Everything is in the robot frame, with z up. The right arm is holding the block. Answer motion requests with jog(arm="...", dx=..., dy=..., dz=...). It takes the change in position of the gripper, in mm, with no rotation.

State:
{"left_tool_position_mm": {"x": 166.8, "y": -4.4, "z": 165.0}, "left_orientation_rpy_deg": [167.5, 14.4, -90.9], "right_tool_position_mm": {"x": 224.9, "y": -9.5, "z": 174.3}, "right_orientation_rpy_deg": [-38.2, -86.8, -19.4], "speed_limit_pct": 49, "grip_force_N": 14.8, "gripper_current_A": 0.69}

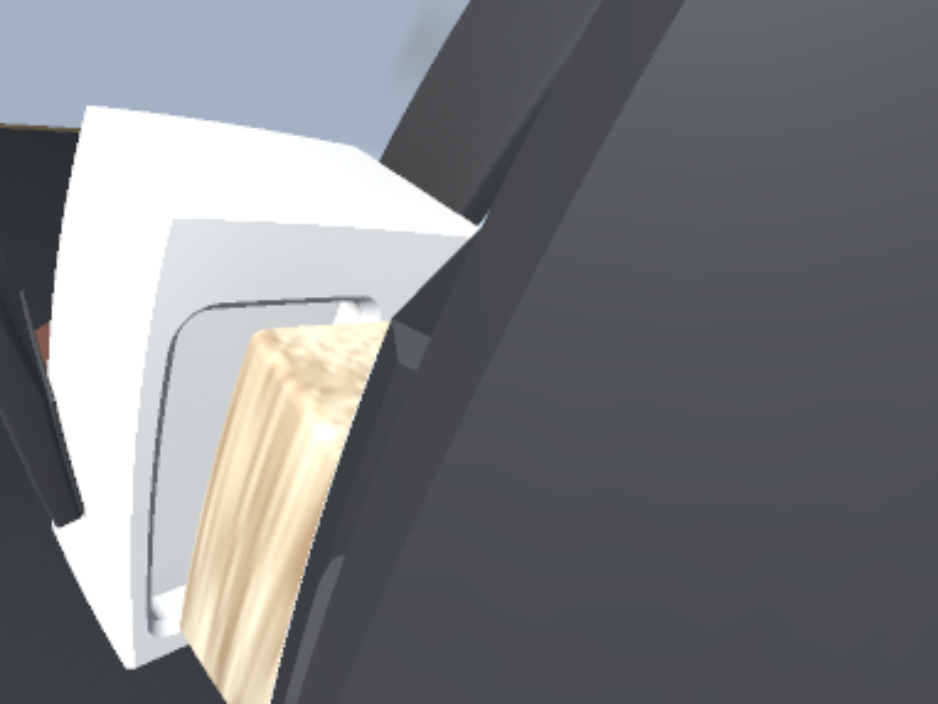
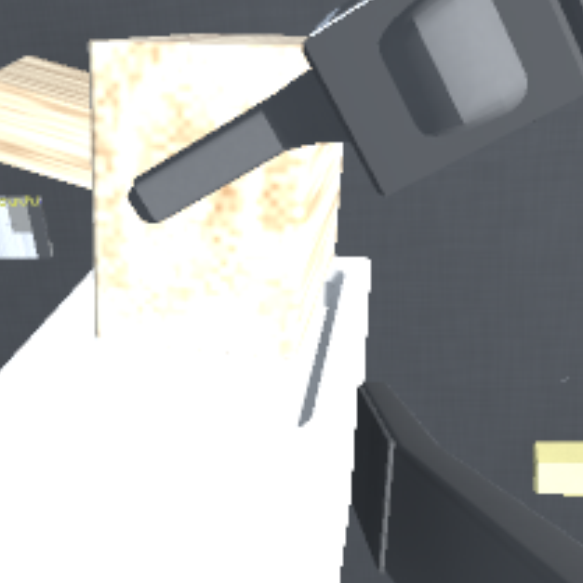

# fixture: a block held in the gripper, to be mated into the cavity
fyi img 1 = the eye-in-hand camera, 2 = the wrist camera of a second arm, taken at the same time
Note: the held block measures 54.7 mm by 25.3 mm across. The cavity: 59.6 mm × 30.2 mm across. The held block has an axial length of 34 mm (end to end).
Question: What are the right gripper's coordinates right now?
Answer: {"x": 224.9, "y": -9.5, "z": 174.3}
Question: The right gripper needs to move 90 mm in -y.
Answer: jog(arm="right", dx=0.0, dy=-90.0, dz=0.0)
